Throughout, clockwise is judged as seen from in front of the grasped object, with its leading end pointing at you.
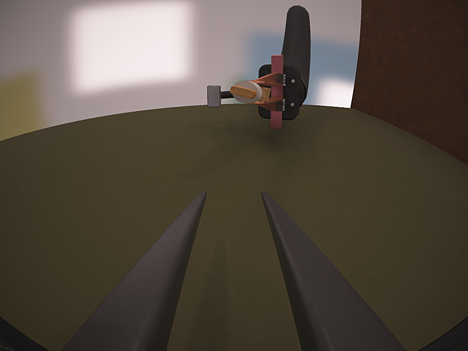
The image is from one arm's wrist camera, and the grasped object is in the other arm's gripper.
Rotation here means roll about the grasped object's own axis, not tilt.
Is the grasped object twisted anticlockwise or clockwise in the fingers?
clockwise
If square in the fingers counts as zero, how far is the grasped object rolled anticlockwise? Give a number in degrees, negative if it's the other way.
-13
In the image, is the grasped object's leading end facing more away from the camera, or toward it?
toward
